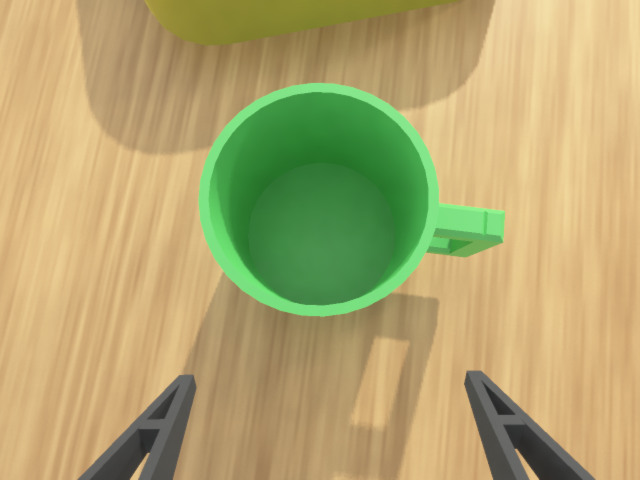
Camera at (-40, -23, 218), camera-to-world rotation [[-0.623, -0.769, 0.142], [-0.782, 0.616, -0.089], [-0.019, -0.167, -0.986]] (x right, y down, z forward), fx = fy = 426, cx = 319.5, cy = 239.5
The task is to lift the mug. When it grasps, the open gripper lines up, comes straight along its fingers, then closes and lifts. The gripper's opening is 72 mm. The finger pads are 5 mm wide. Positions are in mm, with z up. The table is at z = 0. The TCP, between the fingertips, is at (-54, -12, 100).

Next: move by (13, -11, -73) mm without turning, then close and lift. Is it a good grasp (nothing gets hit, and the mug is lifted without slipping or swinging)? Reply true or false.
false

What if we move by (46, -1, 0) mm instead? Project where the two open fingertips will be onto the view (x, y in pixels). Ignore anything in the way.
(104, 244) and (358, 239)

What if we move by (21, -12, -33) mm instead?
(216, 296) and (420, 293)
